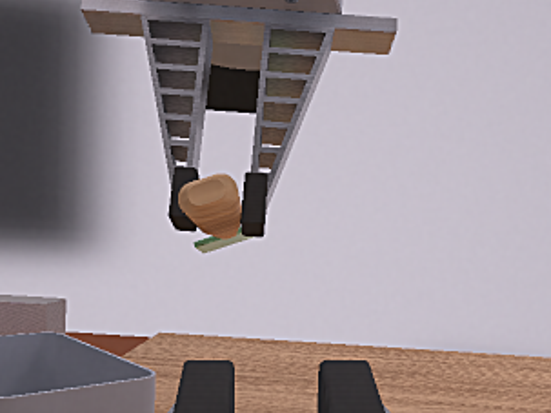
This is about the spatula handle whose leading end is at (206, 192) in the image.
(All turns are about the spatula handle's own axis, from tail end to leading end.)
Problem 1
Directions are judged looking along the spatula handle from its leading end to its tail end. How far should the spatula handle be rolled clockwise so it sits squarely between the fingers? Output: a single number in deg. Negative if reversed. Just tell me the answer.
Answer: 23
